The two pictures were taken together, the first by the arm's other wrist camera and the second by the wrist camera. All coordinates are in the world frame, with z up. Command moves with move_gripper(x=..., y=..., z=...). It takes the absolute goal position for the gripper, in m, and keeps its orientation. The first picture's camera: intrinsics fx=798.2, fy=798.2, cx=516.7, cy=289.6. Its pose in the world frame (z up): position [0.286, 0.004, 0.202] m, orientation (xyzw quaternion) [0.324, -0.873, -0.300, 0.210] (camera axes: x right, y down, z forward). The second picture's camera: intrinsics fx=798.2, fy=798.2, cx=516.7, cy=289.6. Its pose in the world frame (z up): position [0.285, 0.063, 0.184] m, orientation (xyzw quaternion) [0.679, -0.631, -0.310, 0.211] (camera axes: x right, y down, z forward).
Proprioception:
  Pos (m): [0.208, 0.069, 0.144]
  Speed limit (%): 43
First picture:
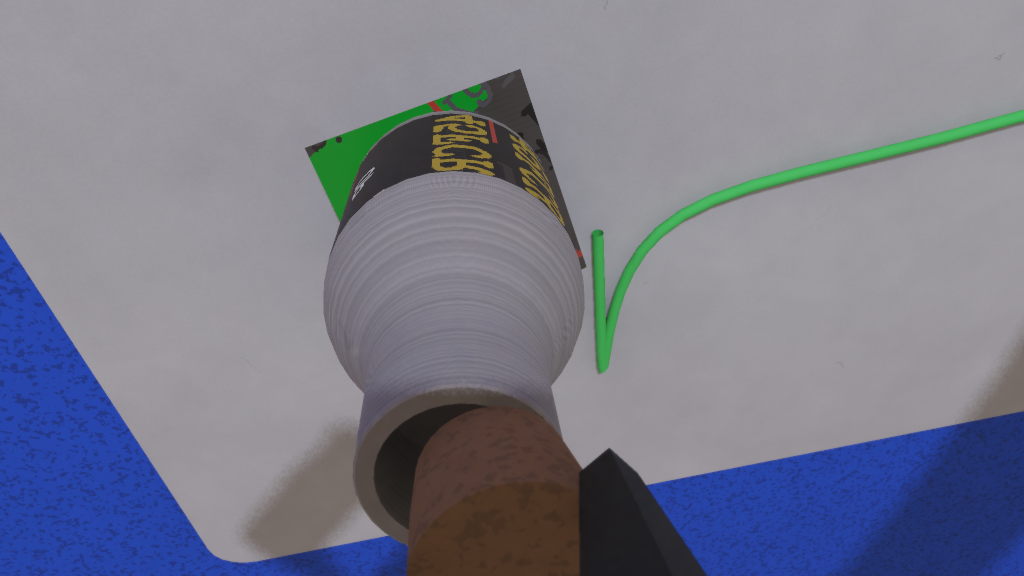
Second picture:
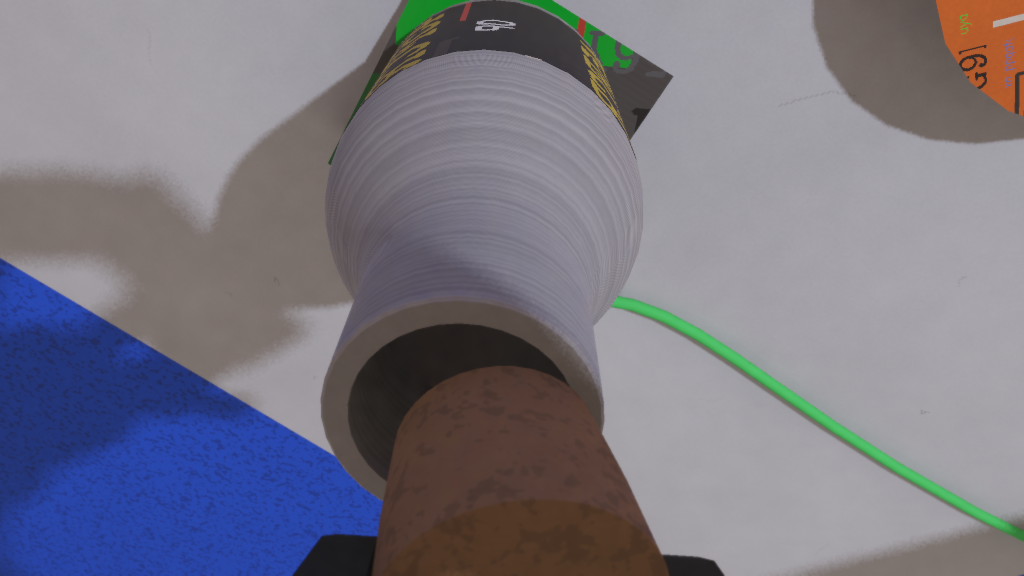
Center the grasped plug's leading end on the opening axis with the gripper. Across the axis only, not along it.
move_gripper(x=0.211, y=0.073, z=0.144)
